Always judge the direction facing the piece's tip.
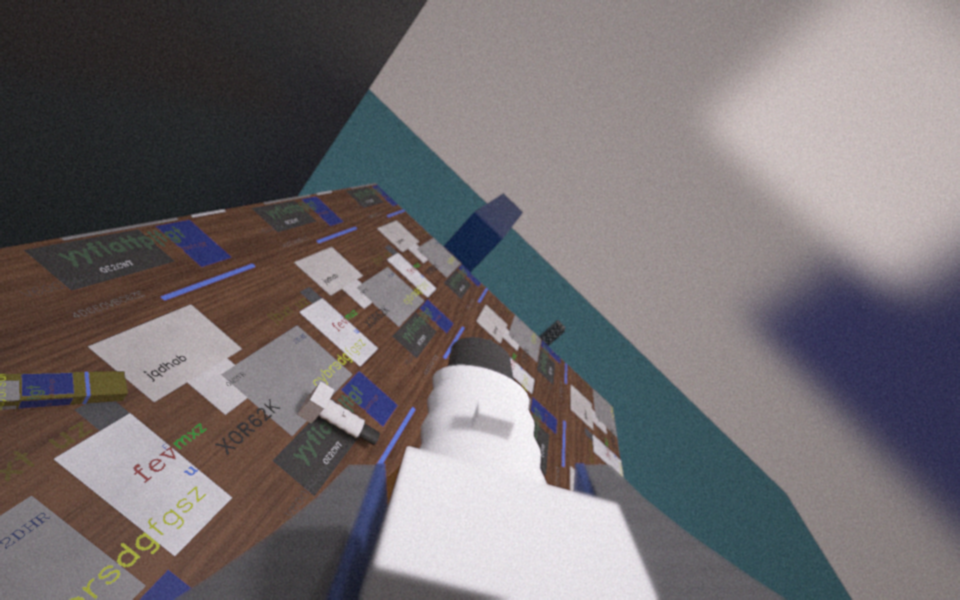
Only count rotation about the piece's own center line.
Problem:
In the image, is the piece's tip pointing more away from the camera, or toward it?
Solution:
away

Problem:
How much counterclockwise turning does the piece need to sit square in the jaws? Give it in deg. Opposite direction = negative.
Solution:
-18

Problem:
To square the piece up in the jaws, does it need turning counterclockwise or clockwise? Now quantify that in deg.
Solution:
clockwise, 18 degrees
